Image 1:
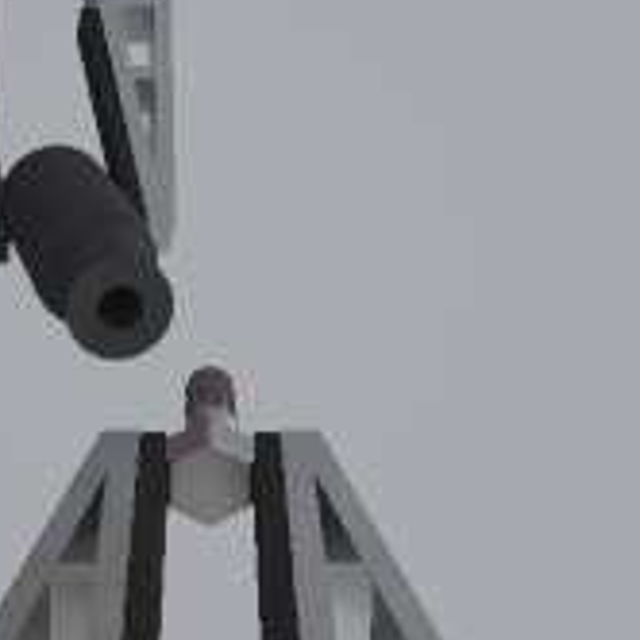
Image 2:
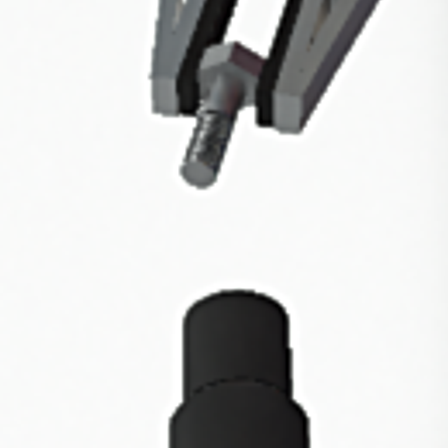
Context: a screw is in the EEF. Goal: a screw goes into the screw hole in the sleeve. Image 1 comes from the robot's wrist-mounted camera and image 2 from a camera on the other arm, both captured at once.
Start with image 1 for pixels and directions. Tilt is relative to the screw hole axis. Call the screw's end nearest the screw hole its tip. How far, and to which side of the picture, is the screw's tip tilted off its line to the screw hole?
15° to the right

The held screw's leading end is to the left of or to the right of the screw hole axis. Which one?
right

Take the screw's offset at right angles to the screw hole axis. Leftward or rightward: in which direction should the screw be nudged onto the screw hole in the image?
Leftward
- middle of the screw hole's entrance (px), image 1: (120, 308)
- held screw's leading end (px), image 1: (210, 388)
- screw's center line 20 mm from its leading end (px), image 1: (210, 480)
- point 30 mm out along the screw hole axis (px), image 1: (184, 416)
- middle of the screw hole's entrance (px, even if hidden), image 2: (236, 323)
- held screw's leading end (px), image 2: (197, 175)
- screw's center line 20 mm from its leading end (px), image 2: (235, 68)
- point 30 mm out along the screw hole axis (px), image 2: (230, 136)
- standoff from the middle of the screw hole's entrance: 23.6 mm
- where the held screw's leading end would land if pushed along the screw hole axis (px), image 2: (199, 326)
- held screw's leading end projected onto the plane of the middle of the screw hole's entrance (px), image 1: (157, 307)

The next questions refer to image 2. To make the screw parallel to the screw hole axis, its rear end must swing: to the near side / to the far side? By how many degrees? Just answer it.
0°

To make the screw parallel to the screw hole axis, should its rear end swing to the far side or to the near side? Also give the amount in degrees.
0°
